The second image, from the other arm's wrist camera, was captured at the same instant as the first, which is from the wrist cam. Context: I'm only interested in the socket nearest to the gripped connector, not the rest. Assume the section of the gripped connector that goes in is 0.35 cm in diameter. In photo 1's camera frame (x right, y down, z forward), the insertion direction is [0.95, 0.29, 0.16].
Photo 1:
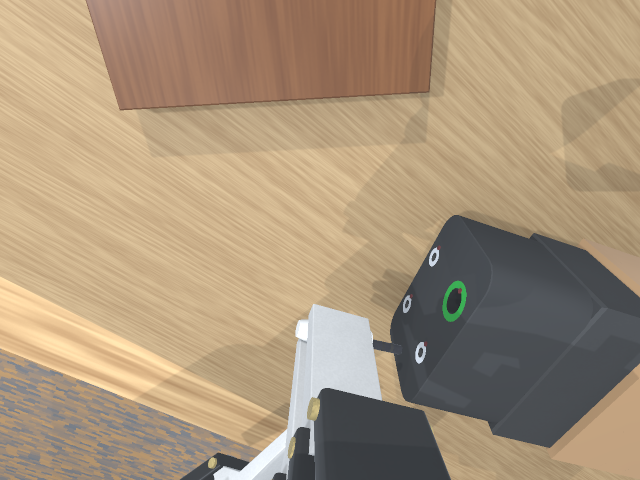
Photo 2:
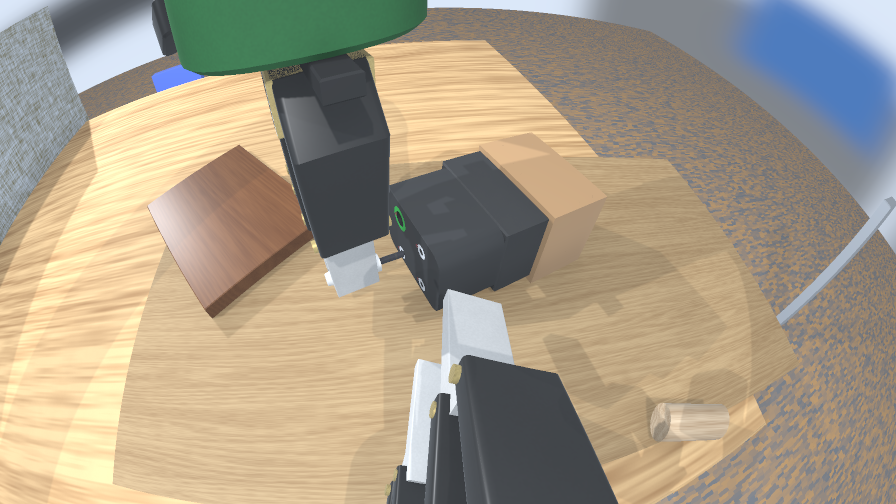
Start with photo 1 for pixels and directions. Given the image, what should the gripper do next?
Swing the gripped connector's tail end 2.5° toward the top of the picture and 2.7° further from the camera, pivoting on its tip. Shift the gripped connector 1.0 mm toward the top of the picture and 2.9 mm further from the camera. Then guide it straight in.
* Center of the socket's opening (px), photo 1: [420, 352]
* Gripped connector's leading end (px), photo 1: [401, 350]
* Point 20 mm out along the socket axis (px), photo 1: [374, 340]
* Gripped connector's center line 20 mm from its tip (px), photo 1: [353, 339]
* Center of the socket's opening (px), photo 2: [421, 252]
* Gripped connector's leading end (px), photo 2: [403, 253]
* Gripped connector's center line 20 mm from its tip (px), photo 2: [367, 265]
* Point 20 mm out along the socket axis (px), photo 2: [386, 265]
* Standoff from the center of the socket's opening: 9.4 mm
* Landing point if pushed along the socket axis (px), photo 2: [420, 247]
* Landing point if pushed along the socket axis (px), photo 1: [423, 356]
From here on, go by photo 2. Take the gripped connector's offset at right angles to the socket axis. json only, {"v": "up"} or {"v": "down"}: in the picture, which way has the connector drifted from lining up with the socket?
{"v": "up"}
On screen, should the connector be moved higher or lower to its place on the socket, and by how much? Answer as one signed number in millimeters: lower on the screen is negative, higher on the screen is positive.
-2.6 mm
